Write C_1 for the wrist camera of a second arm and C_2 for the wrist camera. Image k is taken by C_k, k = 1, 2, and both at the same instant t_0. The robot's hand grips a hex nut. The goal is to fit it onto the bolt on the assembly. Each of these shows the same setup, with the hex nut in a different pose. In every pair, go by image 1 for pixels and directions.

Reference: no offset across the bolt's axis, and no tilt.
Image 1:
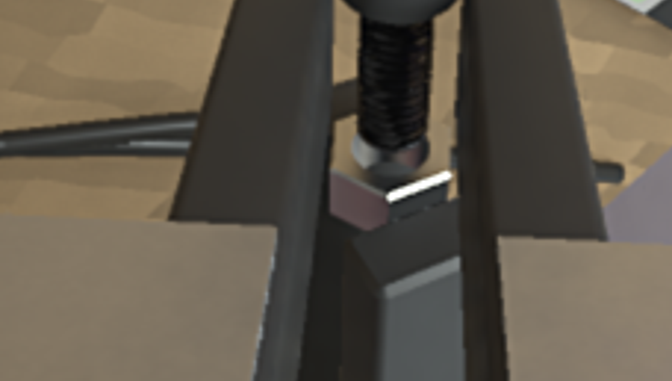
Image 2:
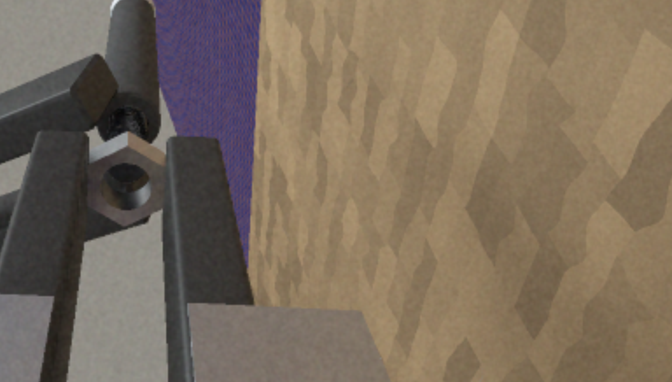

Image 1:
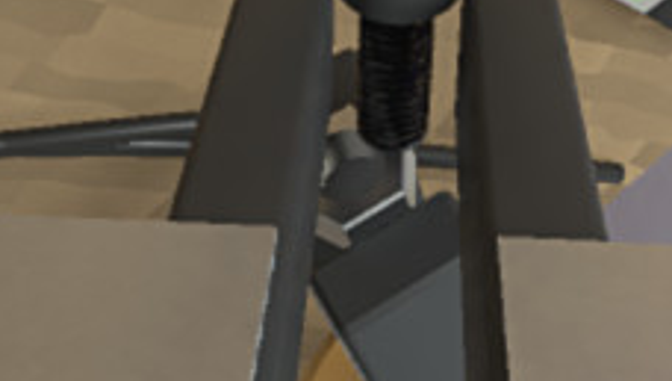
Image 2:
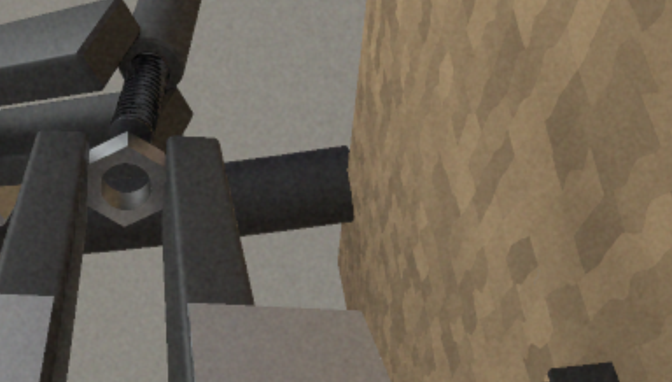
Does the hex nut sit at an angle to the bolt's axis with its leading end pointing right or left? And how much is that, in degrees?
left, 12°
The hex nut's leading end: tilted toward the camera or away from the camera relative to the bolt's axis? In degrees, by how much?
toward, 18°
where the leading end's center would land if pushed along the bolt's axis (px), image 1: x=345, y=146
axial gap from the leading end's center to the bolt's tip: 3 mm
